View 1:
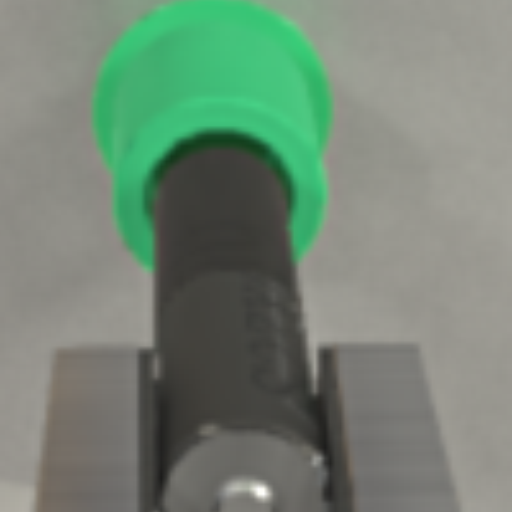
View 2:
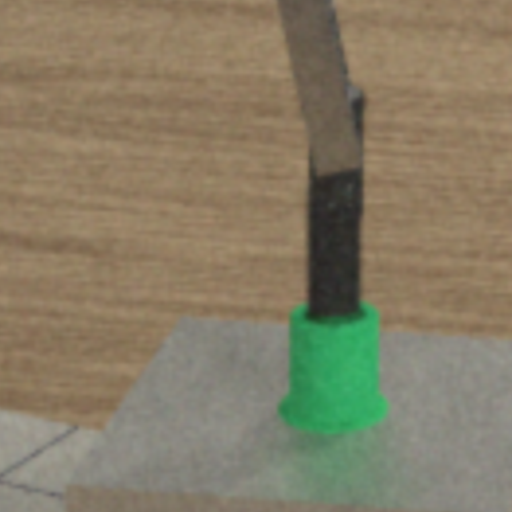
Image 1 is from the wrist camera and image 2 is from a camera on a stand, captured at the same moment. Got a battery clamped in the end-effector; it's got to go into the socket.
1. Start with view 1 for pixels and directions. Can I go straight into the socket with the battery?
Yes. It's lined up and straight, so slide it straight in.
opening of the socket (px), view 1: [219, 199]
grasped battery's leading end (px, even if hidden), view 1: [220, 207]
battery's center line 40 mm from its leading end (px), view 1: [240, 467]
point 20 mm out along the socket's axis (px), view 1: [228, 310]
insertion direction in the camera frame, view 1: [0.01, -0.32, 0.95]
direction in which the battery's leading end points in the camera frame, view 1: [0.01, -0.31, 0.95]
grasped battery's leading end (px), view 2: [333, 307]
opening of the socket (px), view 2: [334, 313]
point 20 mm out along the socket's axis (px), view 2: [336, 216]
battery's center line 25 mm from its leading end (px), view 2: [335, 186]
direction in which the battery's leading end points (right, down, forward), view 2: [-0.05, 0.97, 0.23]
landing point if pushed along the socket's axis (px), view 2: [333, 313]
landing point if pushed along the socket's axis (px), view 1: [219, 202]

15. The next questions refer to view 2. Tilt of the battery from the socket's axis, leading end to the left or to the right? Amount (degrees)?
0.0 degrees

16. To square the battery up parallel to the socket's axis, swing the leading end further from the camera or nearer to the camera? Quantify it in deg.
further, 0.1 degrees
